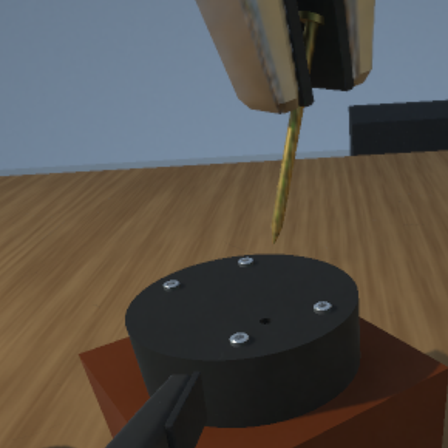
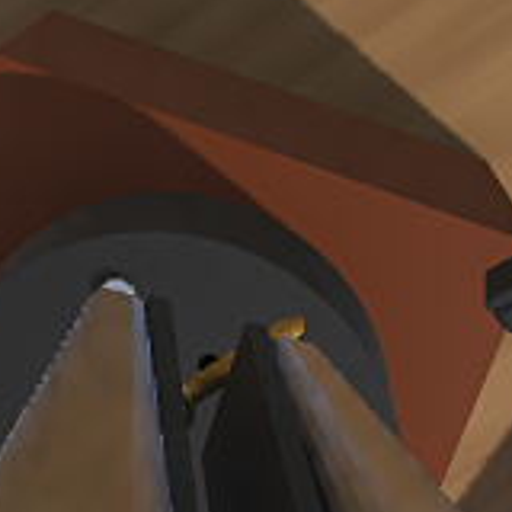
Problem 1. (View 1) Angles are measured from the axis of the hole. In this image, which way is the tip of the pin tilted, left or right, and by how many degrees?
Left, 18 degrees
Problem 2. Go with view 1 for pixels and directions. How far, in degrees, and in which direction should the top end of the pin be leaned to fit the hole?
18° to the left
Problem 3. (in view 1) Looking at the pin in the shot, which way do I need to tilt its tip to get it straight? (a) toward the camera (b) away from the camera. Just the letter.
b
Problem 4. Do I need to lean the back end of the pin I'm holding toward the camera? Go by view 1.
Yes.
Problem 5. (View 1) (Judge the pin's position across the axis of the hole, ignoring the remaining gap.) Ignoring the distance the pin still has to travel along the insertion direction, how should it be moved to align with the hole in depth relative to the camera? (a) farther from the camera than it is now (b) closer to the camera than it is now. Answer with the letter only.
a
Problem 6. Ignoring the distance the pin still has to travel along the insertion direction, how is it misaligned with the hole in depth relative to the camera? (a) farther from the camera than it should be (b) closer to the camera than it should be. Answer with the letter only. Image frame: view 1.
b
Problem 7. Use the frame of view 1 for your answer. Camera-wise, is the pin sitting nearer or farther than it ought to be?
nearer
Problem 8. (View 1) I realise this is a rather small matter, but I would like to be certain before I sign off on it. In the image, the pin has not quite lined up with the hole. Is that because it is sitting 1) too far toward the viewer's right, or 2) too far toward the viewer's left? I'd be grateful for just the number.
1
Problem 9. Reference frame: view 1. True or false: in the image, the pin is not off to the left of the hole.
True
